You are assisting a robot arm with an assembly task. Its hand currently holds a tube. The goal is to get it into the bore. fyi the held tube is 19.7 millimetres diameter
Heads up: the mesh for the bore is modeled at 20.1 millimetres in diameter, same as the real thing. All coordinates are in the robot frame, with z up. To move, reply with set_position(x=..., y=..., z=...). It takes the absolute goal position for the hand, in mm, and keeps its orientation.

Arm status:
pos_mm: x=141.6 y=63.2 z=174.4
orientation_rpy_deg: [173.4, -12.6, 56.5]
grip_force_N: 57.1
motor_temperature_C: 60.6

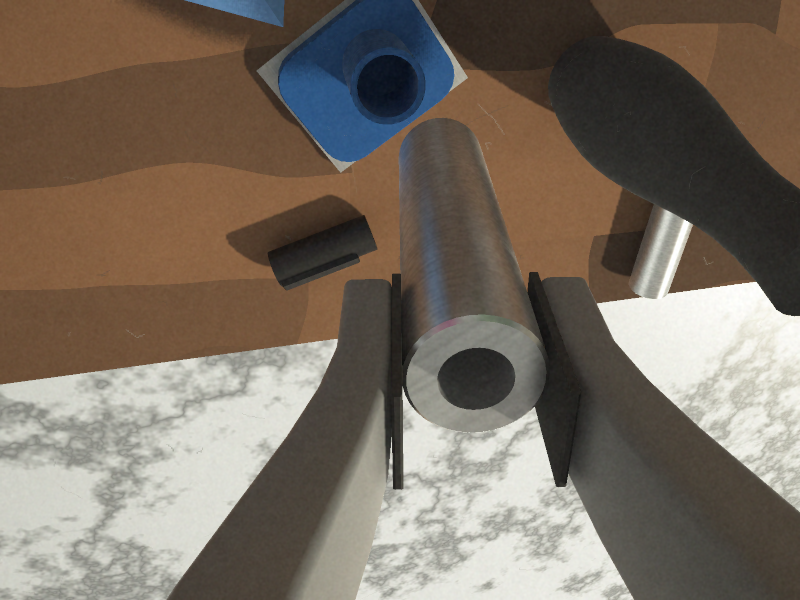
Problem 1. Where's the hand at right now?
x=141.6 y=63.2 z=174.4
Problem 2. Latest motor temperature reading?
60.6 C
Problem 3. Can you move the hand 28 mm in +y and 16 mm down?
set_position(x=141.6, y=91.2, z=158.4)
